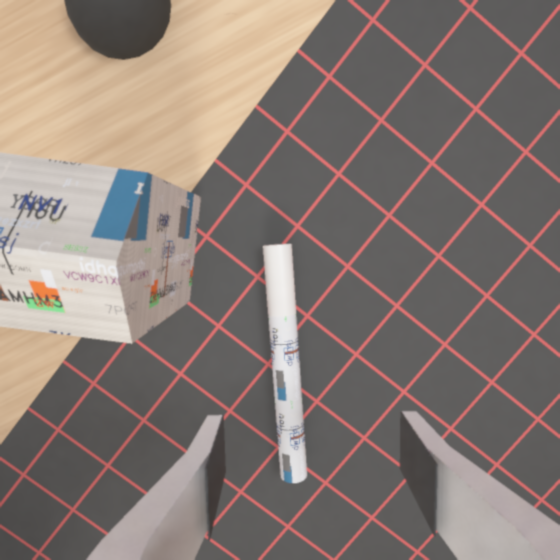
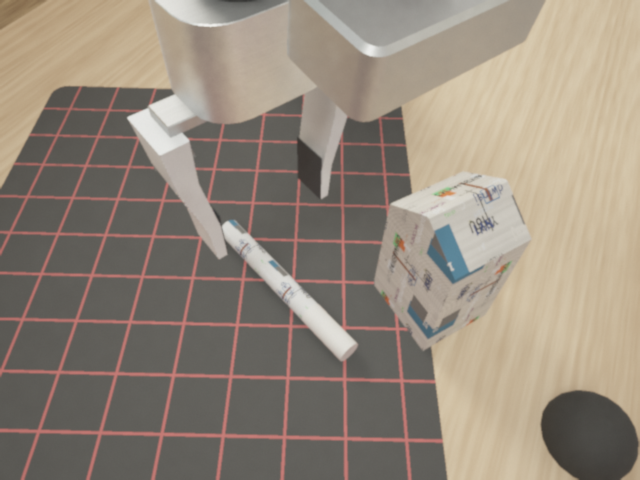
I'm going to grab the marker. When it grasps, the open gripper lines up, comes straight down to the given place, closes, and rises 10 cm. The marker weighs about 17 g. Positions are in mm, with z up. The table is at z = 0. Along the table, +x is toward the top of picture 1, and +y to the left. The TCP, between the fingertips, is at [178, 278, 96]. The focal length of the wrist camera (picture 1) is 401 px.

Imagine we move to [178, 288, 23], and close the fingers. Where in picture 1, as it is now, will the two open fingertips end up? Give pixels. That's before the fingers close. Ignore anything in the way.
[224, 375] and [342, 373]

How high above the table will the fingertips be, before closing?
23 mm

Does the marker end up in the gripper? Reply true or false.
false

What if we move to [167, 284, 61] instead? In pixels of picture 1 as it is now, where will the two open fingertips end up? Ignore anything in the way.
[223, 427] and [363, 425]

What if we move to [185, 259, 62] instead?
[277, 390] and [420, 387]

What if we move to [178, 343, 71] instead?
[83, 413] and [233, 410]

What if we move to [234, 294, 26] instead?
[210, 274] and [333, 271]

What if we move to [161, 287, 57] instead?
[216, 436] and [354, 433]

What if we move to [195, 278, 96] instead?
[224, 400] and [401, 397]

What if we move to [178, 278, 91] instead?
[226, 436] and [395, 433]
